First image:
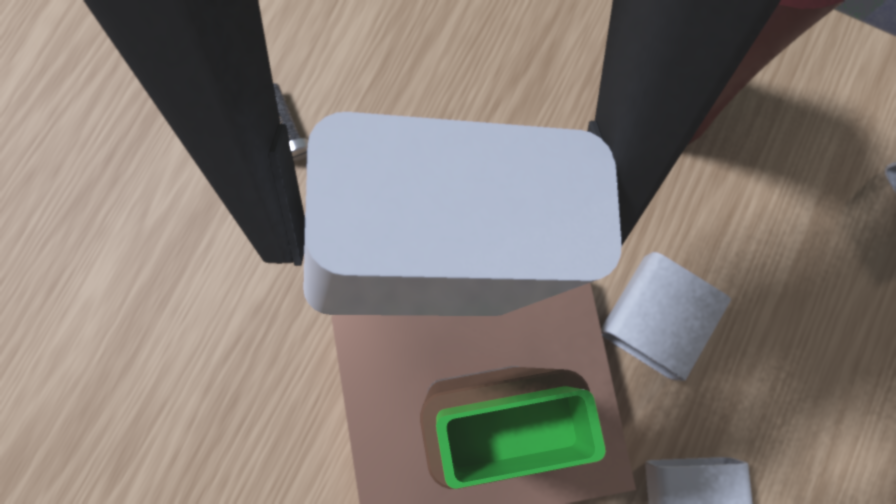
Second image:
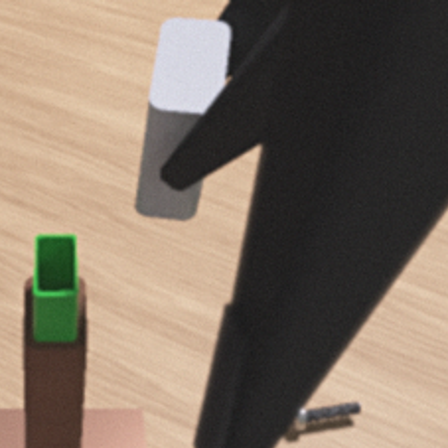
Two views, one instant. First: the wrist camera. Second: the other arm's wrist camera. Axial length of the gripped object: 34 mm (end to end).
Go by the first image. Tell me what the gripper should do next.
Swing the gripped object's back end 12 deg left and 2 deg toward the bottom of the picture, pivoting on its leading end. Turn it 10 deg counterclockwise, as seen from its back end. Move the gripped object 18 mm right and 28 mm toward the bottom of the picture. Then slide it straight on.
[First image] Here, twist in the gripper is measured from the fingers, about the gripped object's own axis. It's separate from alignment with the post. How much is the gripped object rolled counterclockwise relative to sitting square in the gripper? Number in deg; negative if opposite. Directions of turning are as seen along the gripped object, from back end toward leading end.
0
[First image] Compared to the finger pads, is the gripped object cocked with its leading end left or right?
left
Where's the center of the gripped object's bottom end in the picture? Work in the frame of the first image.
(413, 261)
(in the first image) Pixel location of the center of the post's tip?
(520, 438)
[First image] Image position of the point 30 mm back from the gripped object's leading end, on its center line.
(461, 208)
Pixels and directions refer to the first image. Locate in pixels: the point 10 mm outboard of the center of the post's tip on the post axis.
(528, 445)
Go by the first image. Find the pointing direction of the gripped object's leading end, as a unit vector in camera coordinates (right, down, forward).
[-0.22, 0.20, 0.95]
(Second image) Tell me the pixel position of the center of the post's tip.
(55, 263)
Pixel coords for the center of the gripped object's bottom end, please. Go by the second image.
(170, 175)
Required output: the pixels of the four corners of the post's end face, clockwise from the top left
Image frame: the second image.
(34, 233), (76, 233), (78, 295), (33, 295)
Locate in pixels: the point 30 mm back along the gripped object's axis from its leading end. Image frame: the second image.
(187, 79)
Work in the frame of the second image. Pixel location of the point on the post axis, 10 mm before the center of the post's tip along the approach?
(56, 233)
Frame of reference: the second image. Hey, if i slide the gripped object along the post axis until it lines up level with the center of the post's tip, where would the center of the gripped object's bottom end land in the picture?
(162, 234)
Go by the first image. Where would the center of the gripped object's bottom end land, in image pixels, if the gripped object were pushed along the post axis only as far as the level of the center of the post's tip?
(418, 278)
